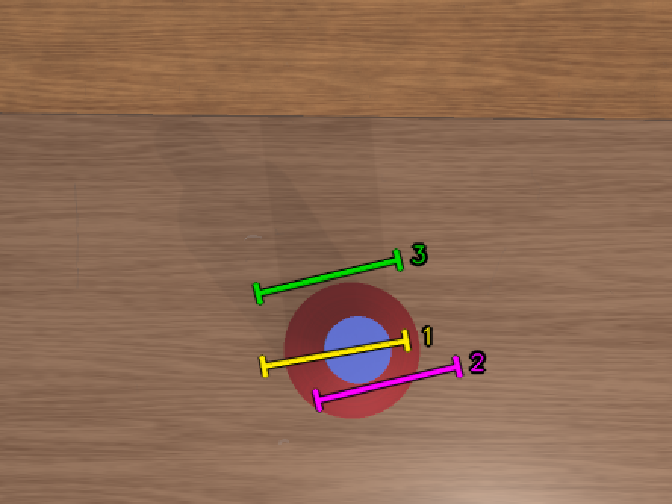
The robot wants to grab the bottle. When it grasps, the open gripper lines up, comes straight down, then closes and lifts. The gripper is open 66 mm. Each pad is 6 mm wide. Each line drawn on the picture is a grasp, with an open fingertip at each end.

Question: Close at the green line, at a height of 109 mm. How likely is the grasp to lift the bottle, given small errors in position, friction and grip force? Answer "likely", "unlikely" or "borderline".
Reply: unlikely
